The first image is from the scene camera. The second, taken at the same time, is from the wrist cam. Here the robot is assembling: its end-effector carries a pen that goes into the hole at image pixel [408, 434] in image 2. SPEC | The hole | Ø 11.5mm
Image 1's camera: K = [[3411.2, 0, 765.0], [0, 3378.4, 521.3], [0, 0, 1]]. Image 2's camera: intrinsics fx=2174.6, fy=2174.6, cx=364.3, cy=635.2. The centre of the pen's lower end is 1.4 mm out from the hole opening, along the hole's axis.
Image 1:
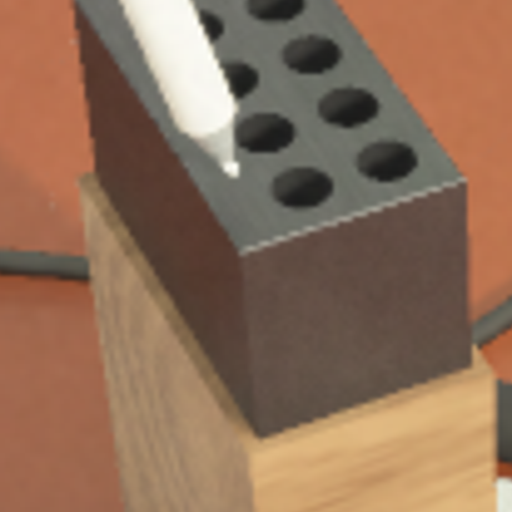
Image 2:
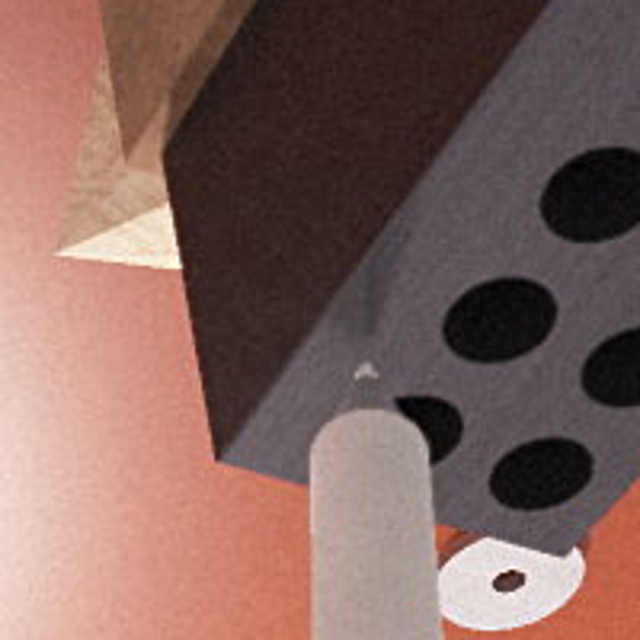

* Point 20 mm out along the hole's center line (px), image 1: (295, 105)
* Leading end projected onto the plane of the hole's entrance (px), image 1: (233, 179)
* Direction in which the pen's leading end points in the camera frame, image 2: [-0.02, -0.65, 0.76]

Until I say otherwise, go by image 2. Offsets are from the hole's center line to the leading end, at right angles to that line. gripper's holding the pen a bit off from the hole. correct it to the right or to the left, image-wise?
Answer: to the right
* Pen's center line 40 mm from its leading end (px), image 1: (159, 10)
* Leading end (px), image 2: (365, 367)

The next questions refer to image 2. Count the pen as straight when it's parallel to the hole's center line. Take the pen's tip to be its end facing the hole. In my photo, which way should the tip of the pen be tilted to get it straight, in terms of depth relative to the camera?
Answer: Toward the camera

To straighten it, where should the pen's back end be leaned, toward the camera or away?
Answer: It should be leaned away from the camera.
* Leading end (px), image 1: (232, 173)
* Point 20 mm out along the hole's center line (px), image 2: (446, 583)

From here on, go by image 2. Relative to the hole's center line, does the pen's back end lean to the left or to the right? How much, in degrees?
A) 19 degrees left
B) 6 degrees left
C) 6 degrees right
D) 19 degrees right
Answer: B
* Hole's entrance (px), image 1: (301, 188)
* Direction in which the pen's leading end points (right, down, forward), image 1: [0.20, 0.64, 0.74]
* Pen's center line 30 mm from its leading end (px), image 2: (374, 559)

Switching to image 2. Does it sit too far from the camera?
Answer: No.

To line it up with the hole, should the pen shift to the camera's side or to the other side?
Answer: the other side
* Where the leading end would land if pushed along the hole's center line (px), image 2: (363, 357)
